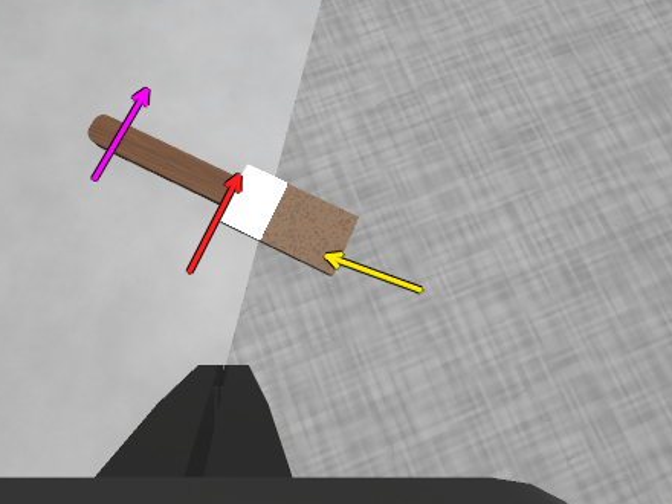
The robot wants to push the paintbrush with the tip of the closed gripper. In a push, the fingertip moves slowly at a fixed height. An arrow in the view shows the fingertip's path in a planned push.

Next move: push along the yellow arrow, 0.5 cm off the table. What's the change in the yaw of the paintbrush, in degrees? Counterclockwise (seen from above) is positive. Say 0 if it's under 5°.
0
